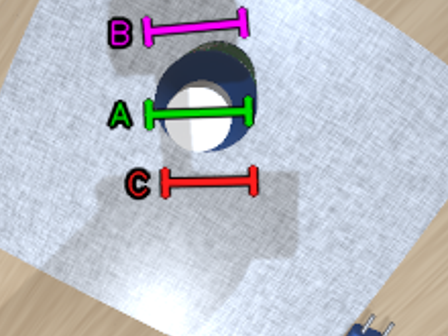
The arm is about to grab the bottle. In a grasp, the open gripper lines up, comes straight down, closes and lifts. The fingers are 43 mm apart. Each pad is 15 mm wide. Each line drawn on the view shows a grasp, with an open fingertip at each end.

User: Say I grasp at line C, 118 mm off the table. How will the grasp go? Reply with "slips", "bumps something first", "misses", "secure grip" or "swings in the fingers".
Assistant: misses
